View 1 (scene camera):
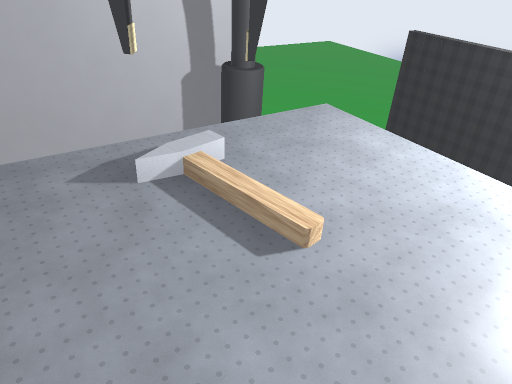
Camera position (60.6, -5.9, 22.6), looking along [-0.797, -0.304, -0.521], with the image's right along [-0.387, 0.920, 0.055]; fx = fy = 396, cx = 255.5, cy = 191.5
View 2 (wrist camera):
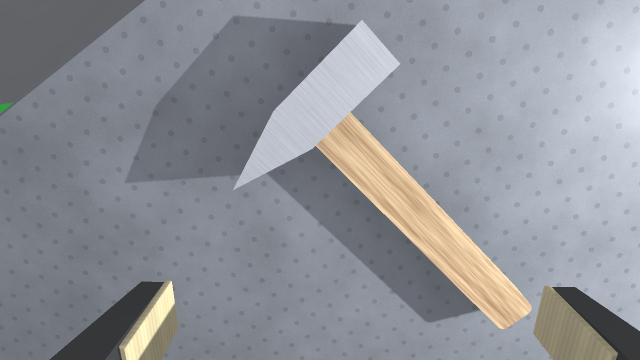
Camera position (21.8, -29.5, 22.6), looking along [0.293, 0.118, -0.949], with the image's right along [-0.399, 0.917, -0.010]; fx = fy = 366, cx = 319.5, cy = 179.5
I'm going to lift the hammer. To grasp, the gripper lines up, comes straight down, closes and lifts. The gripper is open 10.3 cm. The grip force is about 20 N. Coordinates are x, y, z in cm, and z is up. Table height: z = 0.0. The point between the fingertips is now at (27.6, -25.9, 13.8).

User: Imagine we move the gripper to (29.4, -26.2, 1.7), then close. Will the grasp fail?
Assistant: Yes.

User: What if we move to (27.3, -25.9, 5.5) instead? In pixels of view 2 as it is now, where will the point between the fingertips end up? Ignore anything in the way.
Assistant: (345, 193)

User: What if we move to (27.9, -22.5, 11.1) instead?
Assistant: (429, 296)

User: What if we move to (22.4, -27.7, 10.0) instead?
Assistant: (364, 98)

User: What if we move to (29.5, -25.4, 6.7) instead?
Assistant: (336, 245)

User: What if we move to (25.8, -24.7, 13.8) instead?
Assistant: (424, 272)
